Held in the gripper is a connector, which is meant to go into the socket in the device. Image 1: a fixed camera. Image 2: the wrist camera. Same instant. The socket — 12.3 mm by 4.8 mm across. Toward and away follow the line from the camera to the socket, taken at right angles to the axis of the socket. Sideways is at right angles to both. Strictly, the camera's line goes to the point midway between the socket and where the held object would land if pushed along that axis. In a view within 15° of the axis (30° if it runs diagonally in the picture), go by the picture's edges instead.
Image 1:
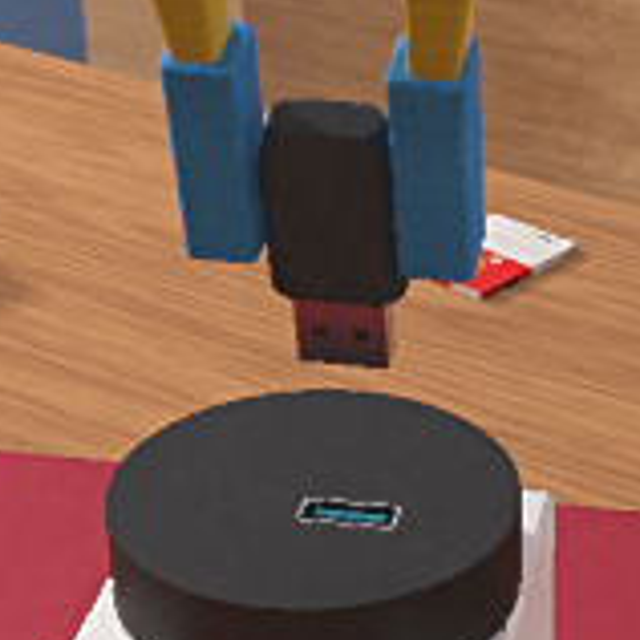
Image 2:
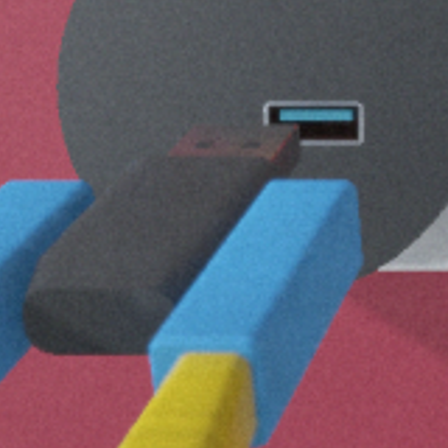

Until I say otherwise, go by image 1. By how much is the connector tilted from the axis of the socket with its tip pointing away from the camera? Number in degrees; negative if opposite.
13

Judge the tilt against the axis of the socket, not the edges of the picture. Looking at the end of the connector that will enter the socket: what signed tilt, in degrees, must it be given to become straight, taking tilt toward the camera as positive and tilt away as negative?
13°

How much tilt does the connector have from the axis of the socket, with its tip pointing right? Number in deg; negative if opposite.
2

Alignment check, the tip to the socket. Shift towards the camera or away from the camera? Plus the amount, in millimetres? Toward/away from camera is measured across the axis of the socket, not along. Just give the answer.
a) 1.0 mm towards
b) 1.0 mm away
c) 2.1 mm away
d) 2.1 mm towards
d

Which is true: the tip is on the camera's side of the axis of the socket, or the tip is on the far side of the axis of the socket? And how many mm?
2.1 mm to the far side

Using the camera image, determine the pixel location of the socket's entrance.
[348, 513]

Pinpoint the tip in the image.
[347, 355]

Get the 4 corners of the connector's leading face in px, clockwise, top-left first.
[305, 339], [397, 347], [389, 371], [297, 362]

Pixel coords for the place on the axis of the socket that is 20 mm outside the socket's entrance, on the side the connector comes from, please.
[344, 380]

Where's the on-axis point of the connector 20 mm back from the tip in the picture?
[336, 232]

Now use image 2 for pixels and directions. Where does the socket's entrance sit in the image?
[313, 123]

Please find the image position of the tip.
[248, 141]

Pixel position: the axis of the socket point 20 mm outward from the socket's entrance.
[256, 155]

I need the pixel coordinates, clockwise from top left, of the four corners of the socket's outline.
[266, 105], [360, 105], [360, 141], [267, 141]

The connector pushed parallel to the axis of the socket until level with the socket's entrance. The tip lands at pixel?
[313, 106]

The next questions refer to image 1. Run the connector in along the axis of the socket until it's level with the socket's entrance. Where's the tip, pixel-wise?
[352, 504]

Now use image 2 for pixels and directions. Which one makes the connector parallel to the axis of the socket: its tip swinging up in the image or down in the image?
Down
